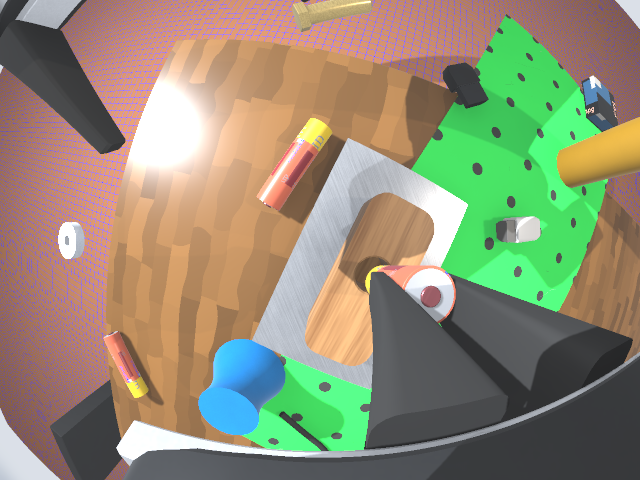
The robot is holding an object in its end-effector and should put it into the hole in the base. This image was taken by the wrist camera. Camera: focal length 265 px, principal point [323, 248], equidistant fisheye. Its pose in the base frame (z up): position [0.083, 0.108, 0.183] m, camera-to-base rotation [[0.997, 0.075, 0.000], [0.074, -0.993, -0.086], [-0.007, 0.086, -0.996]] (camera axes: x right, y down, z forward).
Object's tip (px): [382, 282]
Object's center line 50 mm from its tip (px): [413, 291]
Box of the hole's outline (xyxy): [355, 257, 391, 293]
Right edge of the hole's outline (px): [391, 275]
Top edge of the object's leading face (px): [382, 265]
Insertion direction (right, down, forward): [0.01, -0.09, 1.00]
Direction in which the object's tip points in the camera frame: [0.00, 0.06, 1.00]
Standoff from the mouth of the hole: 8.3 mm
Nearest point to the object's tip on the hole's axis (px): [376, 278]
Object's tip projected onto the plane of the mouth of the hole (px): [379, 279]
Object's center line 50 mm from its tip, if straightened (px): [411, 312]
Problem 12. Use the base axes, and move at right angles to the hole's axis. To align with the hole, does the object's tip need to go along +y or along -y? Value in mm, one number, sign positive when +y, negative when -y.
1.9
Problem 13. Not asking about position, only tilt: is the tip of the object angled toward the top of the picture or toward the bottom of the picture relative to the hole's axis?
Down
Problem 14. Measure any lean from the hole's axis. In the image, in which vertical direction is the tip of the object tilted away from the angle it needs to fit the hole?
Down
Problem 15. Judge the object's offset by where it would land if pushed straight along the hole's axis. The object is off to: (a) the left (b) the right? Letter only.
b
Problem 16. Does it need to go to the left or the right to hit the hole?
left
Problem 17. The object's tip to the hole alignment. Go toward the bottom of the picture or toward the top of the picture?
Up
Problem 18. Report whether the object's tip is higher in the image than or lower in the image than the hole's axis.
Lower
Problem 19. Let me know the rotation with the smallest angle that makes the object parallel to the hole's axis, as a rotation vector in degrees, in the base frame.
[9, 0, 0]
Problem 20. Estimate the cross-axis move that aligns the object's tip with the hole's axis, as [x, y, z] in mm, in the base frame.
[-3.3, 1.9, 0.0]
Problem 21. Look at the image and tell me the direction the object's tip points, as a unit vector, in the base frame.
[0.00, -0.15, -0.99]
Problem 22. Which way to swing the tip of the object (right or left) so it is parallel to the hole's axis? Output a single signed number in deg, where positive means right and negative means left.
0
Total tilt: 9 deg
